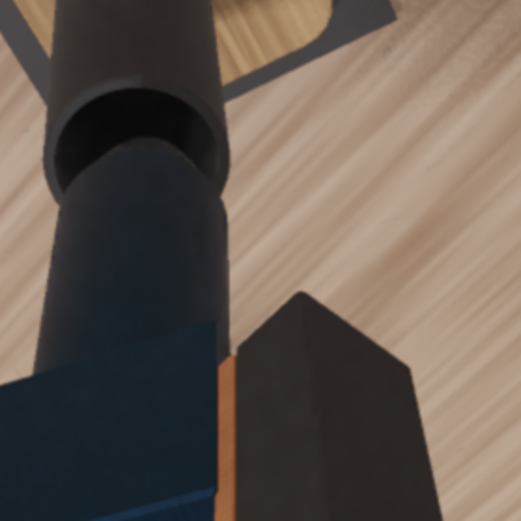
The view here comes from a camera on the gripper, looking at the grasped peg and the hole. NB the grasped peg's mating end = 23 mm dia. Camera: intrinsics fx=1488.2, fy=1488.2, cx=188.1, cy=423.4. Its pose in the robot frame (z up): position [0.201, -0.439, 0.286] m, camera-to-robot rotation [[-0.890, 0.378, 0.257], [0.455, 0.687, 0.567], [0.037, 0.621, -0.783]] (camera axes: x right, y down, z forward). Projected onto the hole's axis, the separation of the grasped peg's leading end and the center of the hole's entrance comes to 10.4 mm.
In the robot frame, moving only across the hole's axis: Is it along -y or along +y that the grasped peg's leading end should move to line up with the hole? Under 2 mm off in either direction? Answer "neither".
+y
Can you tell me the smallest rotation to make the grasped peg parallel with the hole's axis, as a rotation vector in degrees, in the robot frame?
[-1, -3, 0]
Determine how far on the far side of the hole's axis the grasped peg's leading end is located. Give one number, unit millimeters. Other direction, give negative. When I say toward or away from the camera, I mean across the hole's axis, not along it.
-3.6
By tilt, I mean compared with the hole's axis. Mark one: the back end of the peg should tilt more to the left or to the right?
right
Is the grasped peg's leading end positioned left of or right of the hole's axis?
right
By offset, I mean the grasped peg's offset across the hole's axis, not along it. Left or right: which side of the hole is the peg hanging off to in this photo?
right
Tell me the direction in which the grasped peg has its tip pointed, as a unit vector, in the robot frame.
[-0.05, 0.01, -1.00]
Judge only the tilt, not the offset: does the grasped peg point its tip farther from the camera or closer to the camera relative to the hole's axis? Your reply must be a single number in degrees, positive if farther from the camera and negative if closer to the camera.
-1
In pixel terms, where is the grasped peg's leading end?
(146, 176)
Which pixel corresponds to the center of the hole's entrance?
(136, 163)
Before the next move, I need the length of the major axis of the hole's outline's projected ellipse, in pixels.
165 px
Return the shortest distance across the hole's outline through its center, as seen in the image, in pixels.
146 px
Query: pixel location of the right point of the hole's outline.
(219, 161)
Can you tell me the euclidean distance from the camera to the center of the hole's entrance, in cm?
22.3 cm
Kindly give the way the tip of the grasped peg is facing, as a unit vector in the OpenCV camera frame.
[0.01, -0.63, 0.78]
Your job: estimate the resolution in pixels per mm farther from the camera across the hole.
6.0
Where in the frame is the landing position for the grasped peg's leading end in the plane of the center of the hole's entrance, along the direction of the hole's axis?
(145, 141)
